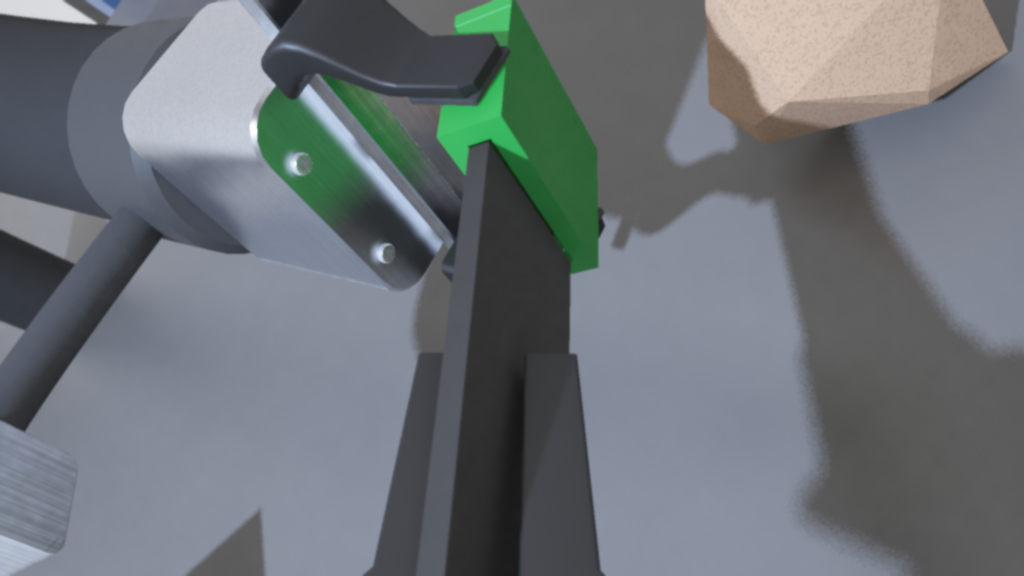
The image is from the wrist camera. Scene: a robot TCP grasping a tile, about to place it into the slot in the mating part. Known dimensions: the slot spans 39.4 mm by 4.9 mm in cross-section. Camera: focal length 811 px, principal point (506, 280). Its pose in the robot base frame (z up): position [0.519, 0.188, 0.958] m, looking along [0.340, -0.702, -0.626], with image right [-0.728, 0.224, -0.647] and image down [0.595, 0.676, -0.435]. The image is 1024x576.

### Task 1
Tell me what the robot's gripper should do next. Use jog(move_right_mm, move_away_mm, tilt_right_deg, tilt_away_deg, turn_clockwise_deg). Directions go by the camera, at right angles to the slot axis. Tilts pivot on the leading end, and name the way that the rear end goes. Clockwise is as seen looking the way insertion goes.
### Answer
jog(0.2, -0.1, 0, 0, 0)
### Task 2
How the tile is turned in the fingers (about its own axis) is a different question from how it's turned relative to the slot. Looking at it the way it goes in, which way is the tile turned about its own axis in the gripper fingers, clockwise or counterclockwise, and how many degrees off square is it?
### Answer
25° counterclockwise
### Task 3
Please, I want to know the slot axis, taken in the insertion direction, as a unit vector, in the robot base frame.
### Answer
[-0.32, -0.95, -0.06]
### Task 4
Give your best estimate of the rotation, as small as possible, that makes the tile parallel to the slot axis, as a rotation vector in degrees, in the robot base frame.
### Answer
[0, 0, 0]
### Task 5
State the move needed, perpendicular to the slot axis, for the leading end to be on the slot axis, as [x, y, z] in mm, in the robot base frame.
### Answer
[-0.2, 0.1, -0.1]
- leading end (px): (523, 208)
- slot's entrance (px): (524, 208)
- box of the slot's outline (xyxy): [467, 138, 573, 266]
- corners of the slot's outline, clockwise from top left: (467, 146), (490, 138), (573, 261), (553, 266)
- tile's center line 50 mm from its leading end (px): (509, 436)
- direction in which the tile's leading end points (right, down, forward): [0.06, -0.80, 0.59]
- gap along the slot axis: 0.2 mm
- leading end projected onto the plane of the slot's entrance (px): (523, 208)
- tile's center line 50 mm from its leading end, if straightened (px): (509, 436)
